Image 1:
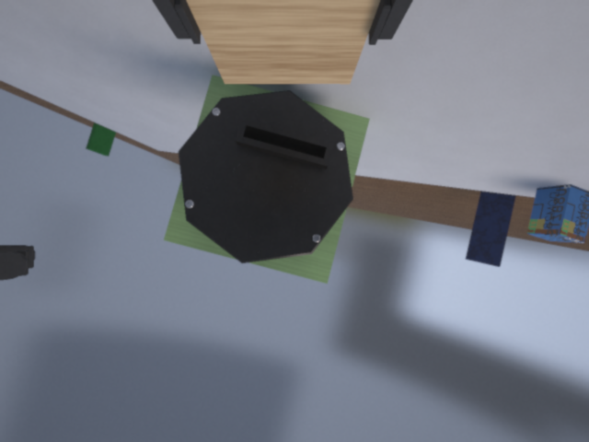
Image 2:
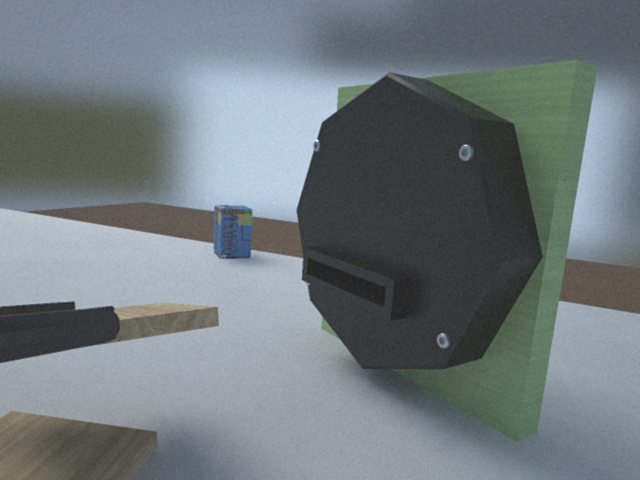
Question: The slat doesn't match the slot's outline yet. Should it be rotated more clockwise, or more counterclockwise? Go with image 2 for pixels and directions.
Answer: It should be rotated more clockwise.
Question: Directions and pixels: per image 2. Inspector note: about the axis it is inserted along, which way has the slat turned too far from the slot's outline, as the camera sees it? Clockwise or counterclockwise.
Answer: counterclockwise
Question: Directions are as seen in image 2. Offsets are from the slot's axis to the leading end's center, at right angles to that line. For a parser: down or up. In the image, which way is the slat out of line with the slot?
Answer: down
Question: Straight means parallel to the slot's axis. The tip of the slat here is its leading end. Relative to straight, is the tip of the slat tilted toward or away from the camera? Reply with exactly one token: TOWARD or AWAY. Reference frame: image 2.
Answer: AWAY
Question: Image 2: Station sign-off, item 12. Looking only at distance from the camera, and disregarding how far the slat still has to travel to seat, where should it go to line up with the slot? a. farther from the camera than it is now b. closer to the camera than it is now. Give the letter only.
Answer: b
